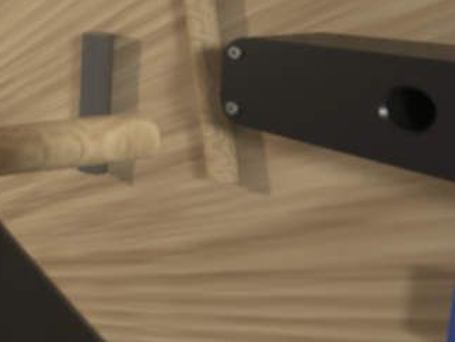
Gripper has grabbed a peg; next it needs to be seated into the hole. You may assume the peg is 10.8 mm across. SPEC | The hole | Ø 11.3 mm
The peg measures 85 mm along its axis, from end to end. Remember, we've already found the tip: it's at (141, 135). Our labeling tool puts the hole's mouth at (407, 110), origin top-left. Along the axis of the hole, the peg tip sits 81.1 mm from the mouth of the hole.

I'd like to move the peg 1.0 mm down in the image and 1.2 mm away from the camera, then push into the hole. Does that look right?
No. That move goes the wrong way. Move the peg 1.0 mm down in the image and 1.2 mm towards the camera. Then push it straight in.
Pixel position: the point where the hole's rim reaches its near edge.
(431, 107)
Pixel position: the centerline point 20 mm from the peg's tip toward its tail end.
(66, 143)
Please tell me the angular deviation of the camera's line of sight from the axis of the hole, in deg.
34
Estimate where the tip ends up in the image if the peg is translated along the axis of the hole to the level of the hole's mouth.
(401, 107)
